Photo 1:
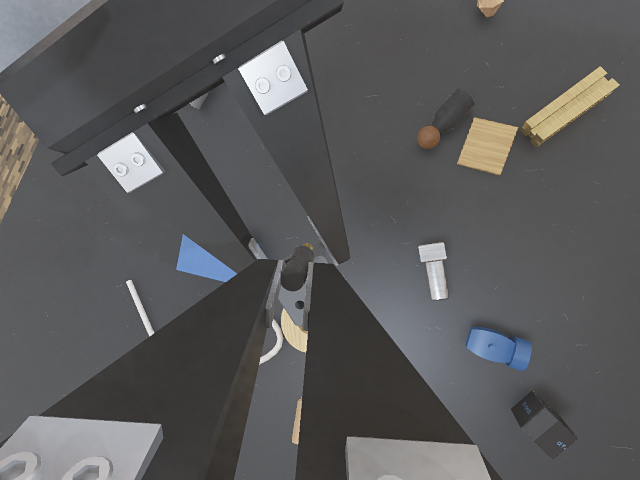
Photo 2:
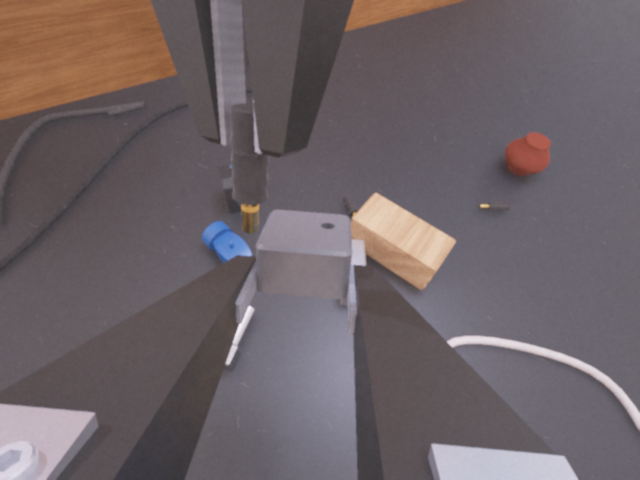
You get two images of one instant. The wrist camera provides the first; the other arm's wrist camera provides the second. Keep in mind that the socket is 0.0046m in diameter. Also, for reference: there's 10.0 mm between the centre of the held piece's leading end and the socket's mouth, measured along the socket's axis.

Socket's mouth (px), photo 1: (299,305)
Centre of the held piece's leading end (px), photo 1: (307,247)
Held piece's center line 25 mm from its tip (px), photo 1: (294,274)
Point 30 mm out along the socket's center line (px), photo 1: (292,350)
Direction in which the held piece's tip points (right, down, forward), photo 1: [0.13, -0.33, 0.94]
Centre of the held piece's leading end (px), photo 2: (250,229)
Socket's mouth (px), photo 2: (327,225)
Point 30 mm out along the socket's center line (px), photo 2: (335,131)
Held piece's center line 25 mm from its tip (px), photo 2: (250,128)
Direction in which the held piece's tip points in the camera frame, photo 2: [-0.11, 0.83, 0.55]
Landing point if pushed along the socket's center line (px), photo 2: (251,263)
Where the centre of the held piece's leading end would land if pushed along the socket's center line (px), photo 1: (309,237)
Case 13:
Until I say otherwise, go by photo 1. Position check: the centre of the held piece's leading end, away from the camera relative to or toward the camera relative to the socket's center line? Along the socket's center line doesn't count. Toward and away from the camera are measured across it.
Toward
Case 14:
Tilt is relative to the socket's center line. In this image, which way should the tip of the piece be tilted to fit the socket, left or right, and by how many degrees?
Left, 5.8 degrees
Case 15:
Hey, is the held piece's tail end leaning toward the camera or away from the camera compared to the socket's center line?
Toward
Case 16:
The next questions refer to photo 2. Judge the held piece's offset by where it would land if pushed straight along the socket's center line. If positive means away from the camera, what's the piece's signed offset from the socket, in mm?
-25 mm
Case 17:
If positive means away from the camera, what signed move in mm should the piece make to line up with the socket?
+25 mm
